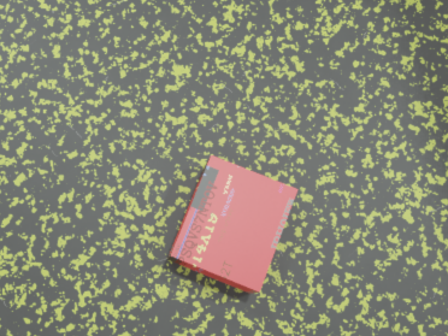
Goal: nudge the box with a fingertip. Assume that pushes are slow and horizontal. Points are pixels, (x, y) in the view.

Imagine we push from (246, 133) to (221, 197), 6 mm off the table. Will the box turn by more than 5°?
Yes.
